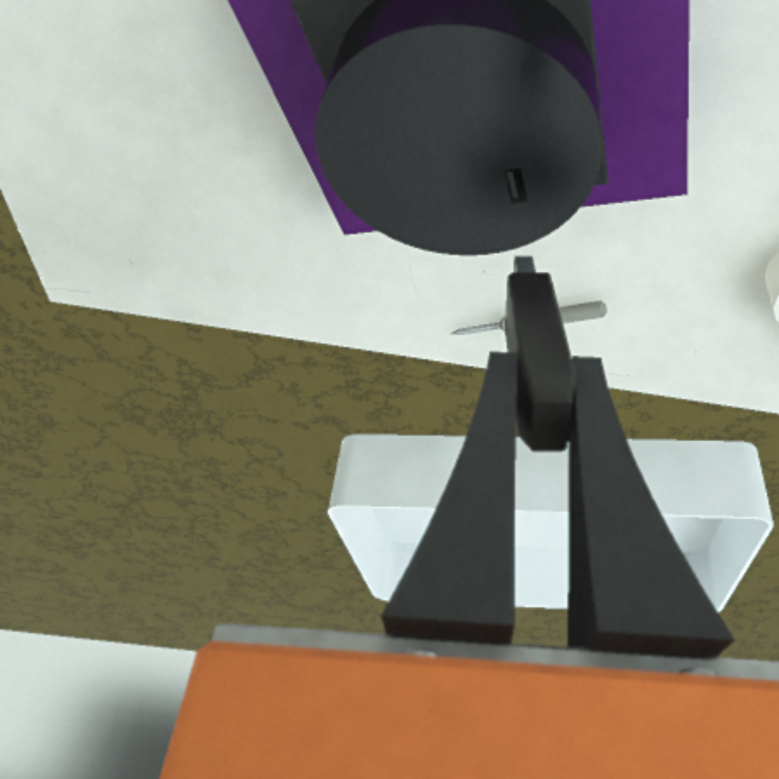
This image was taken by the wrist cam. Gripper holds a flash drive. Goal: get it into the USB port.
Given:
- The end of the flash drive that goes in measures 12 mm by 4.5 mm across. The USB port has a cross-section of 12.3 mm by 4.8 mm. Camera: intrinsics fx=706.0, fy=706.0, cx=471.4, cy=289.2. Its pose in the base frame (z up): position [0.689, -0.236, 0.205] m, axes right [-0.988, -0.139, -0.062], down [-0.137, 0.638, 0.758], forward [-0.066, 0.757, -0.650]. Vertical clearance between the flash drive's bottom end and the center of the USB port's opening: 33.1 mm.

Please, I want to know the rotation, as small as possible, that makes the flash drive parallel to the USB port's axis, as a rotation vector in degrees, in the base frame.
[-18, 3, 0]

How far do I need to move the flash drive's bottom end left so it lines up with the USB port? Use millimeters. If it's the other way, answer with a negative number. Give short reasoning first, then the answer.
Tip at (522, 276), USB port at (515, 186)
Gap along the axis ≈ 33.1 mm
Pushed straight in, it lands at (524, 186)
Its miss has a component of 8.2 px right
Scale that way ≈ 3.65 px/mm
Offset = 8.2 / 3.65 = 2.2 mm
Answer: +2.2

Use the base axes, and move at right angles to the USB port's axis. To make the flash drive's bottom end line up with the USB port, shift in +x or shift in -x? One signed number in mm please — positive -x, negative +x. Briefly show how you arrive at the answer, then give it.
Move right ≈ -2.2 mm, along [-0.99, -0.17, 0.00]
Move away from the camera ≈ 0.0 mm, along [-0.17, 0.99, 0.00]
x: -2.2 × -0.99 + 0.0 × -0.17 = 2.2 mm
Answer: -2.2

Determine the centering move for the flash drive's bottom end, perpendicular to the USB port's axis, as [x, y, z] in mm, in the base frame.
[2.2, 0.4, 0.0]

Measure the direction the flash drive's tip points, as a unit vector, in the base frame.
[0.05, 0.31, -0.95]

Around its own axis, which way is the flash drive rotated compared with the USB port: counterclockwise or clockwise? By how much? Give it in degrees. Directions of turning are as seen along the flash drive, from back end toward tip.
Clockwise, 13 degrees

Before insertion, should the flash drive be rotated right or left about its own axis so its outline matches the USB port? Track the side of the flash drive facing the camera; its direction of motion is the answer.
Left

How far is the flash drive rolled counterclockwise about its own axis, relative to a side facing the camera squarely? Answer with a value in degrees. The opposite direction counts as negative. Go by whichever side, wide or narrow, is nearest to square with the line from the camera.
-12

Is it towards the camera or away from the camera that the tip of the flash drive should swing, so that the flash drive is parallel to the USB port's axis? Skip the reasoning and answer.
Towards

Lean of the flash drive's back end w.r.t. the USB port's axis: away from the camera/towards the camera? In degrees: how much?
Towards, 17 degrees

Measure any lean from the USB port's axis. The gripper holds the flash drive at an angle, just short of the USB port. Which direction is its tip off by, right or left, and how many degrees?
Left, 6 degrees

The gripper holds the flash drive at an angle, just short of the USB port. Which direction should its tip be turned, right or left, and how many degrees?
Right, 6 degrees

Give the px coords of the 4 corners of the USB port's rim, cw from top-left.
(503, 170), (520, 168), (528, 201), (511, 203)

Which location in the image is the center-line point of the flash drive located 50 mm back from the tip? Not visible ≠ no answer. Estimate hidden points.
(548, 416)

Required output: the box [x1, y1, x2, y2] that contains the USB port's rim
[503, 168, 528, 203]

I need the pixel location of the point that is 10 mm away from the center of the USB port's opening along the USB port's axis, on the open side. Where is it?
(515, 211)

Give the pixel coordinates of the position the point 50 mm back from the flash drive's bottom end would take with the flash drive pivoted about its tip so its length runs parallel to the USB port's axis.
(518, 465)

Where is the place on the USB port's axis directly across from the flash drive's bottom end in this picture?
(513, 276)

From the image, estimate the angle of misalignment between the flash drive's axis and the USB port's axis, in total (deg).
18 degrees
